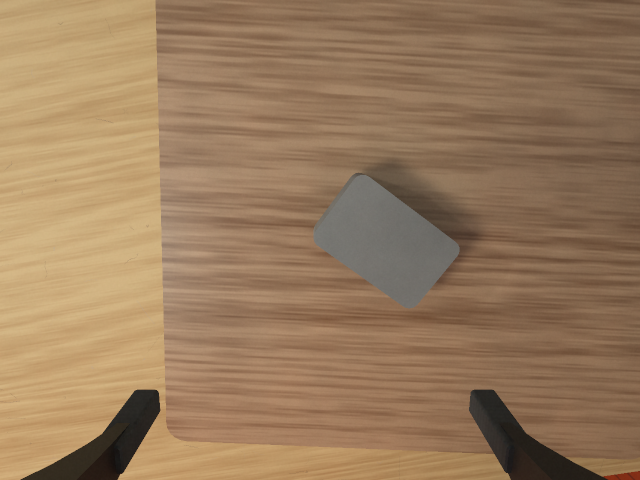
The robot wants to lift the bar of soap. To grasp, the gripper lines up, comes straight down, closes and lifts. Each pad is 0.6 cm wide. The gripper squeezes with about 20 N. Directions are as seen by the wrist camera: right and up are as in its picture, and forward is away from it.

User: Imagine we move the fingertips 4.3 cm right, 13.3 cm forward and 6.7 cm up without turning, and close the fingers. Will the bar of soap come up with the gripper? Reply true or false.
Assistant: false
